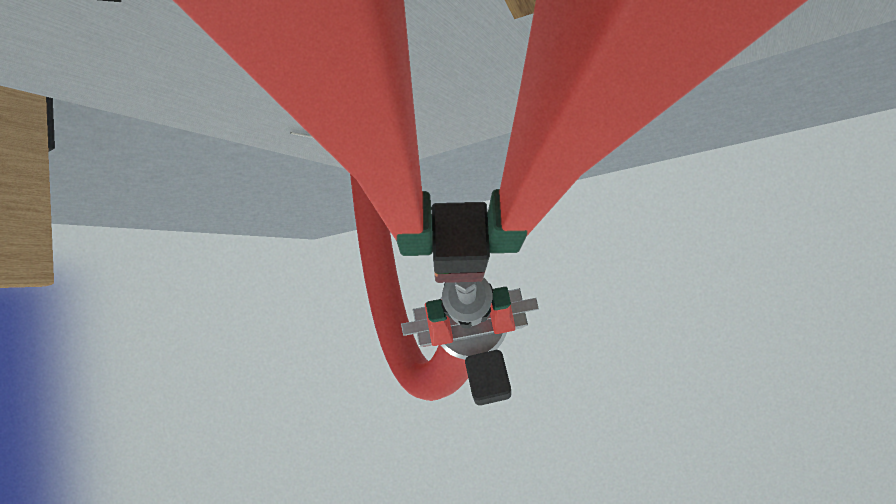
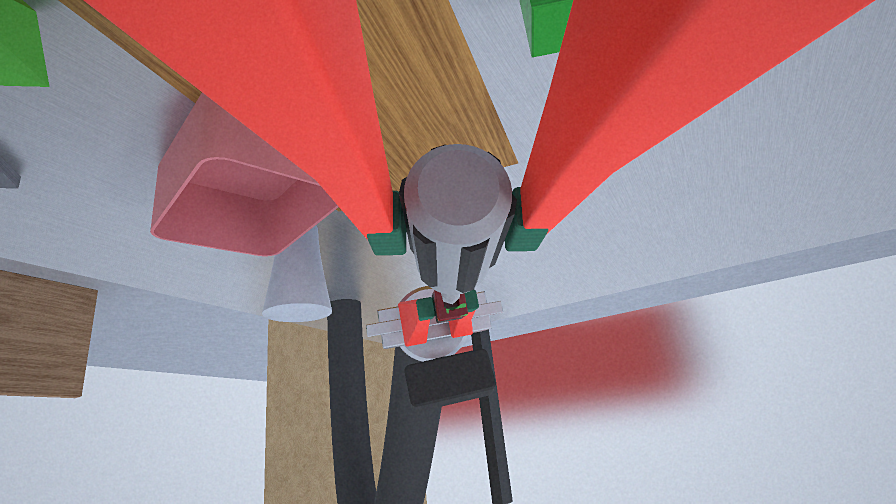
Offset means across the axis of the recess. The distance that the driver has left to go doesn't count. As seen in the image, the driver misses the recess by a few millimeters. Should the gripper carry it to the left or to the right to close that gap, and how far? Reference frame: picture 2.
To the right, 3.0 mm

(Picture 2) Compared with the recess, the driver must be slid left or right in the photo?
Right

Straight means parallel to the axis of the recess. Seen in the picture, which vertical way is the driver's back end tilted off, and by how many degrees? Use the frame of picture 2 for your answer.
Up, 5°

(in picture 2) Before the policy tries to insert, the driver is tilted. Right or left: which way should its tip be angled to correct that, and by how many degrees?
Left, 4 degrees
